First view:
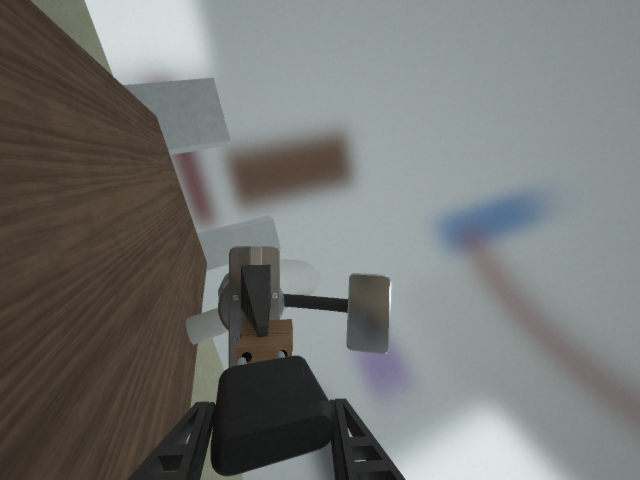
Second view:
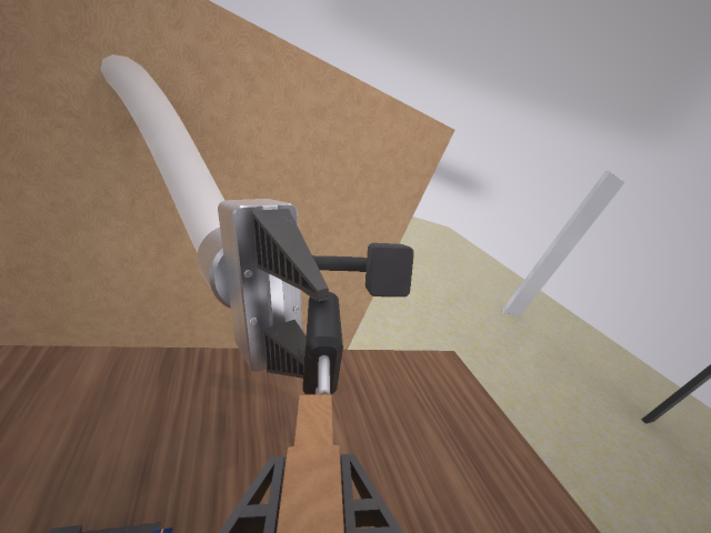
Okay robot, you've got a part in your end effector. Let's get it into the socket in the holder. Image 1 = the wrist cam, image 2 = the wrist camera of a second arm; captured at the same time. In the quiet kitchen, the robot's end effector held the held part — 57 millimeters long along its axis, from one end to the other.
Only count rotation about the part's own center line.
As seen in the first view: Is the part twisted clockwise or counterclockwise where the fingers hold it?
counterclockwise
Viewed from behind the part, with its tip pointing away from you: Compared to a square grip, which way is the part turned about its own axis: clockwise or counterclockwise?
counterclockwise
